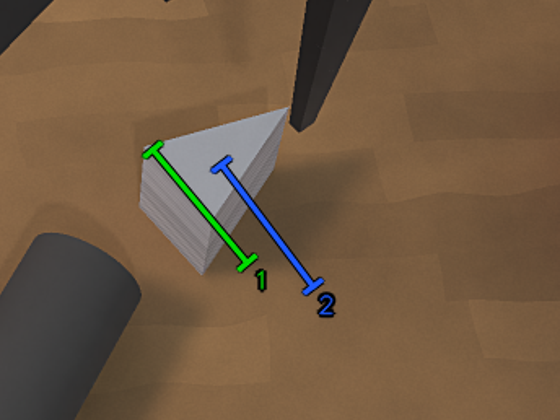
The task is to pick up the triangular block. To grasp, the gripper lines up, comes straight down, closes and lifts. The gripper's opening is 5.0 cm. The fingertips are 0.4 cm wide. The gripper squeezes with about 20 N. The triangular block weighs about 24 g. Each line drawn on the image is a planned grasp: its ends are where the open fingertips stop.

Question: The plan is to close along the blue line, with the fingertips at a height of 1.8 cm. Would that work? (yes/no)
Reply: no
